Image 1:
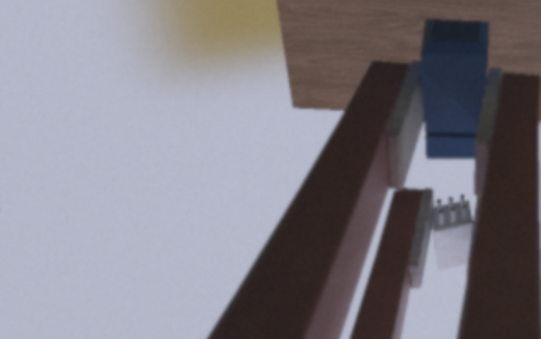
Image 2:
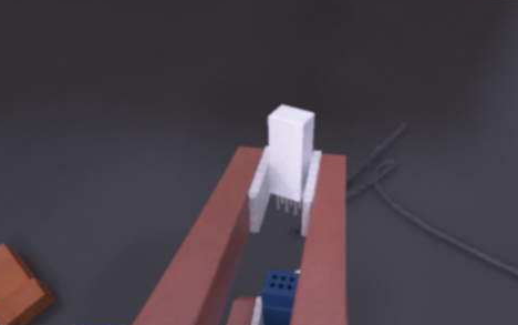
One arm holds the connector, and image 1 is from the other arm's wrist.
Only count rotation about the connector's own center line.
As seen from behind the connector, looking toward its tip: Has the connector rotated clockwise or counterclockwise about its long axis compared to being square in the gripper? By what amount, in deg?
18° clockwise

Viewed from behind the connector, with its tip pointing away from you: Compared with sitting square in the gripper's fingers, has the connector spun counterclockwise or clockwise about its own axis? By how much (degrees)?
18° clockwise
